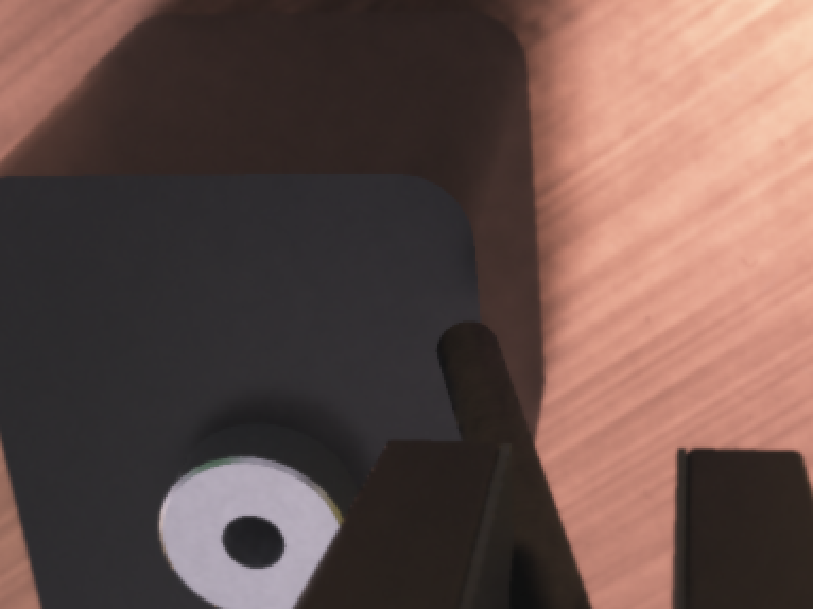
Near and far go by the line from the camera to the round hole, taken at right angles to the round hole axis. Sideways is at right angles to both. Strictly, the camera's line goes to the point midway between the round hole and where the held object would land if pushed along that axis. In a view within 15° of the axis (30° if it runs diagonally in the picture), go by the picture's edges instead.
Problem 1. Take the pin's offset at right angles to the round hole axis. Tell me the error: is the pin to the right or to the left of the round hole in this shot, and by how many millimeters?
To the right, 11 millimeters

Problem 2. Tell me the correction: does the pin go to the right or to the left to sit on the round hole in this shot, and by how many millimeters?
To the left, 11 millimeters

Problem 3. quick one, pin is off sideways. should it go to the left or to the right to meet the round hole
to the left

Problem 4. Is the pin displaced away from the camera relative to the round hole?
No

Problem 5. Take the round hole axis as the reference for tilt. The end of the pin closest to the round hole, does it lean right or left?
It leans left.

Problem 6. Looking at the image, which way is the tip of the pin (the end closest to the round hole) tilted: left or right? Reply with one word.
left

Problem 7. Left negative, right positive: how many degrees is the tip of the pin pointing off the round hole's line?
-15°
